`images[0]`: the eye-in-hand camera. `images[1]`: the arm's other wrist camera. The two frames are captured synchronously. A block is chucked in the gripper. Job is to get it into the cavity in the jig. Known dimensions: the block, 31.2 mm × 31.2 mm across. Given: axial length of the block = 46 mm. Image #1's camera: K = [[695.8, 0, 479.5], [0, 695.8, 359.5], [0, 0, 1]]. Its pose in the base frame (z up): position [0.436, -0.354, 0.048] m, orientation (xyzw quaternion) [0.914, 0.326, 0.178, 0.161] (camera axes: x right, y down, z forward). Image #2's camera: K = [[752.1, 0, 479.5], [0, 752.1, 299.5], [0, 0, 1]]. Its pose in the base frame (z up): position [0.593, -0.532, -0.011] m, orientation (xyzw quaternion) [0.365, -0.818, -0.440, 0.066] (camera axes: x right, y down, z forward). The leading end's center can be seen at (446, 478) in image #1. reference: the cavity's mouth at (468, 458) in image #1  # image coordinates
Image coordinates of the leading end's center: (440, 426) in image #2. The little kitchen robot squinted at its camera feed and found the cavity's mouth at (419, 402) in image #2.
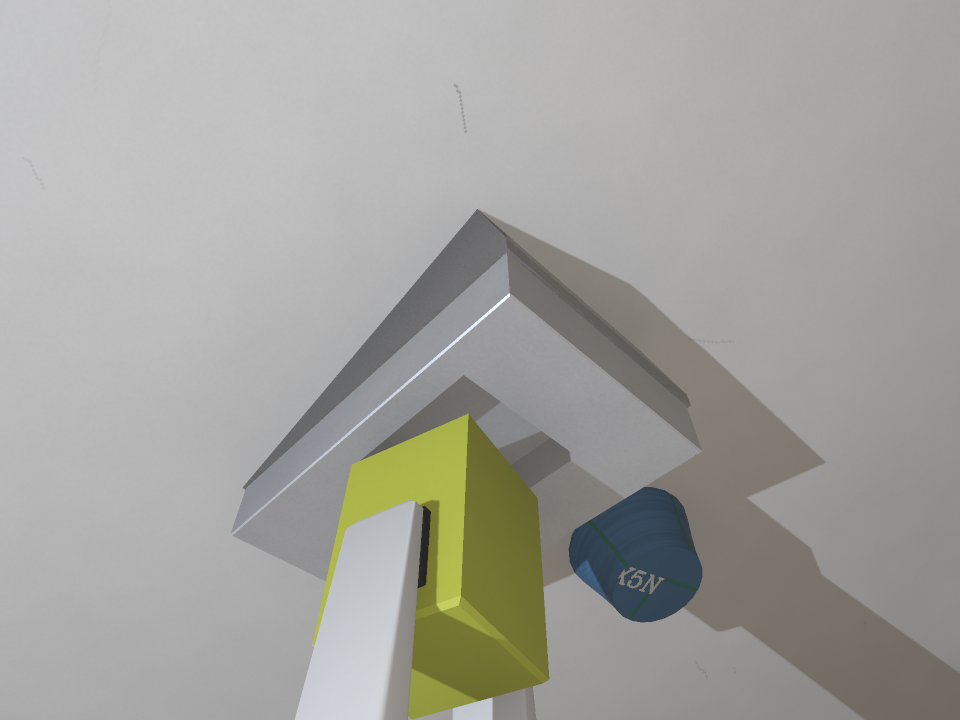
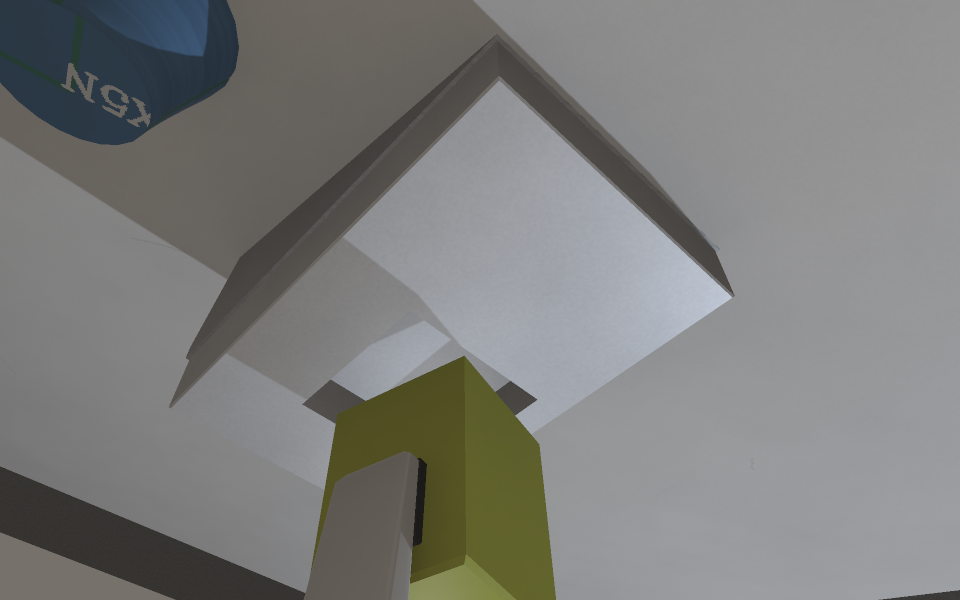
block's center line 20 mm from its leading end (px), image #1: (441, 549)
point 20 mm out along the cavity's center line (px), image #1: (467, 525)
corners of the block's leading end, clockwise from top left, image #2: (344, 411), (462, 357), (533, 440), (421, 485)
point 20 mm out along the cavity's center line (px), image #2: (413, 474)
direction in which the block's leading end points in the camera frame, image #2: [-0.02, -0.63, 0.78]
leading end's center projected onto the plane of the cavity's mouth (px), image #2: (441, 403)
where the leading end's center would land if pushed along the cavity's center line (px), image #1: (447, 457)
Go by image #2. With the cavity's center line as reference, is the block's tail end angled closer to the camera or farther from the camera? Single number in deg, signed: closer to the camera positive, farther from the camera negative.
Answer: 0
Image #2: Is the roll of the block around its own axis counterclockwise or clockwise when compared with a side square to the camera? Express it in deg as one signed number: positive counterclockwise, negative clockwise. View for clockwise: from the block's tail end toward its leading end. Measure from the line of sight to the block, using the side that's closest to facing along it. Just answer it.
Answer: 34
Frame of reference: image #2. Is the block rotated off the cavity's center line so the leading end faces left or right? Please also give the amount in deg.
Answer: 1° left
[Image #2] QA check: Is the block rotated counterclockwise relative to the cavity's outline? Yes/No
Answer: No
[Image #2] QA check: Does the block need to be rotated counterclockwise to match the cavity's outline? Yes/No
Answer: Yes
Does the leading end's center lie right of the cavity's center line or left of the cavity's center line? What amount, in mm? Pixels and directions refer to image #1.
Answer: 5 mm left
